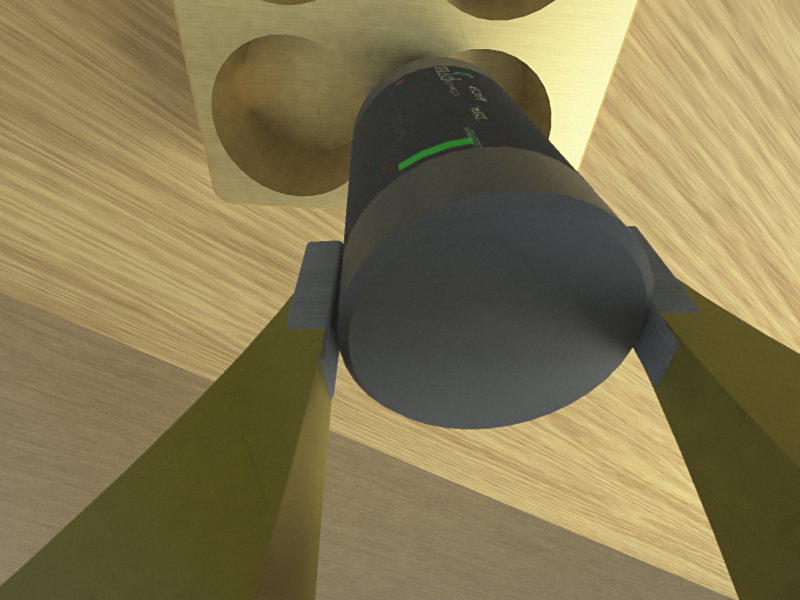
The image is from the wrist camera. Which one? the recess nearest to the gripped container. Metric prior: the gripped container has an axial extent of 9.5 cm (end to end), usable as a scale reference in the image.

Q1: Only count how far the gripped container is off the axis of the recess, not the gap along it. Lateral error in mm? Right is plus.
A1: -13.6 mm
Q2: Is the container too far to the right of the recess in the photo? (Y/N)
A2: N
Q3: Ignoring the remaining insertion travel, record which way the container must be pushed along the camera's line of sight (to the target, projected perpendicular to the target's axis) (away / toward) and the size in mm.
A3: Away, 5.7 mm
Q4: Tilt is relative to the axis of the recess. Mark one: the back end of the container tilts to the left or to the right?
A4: right
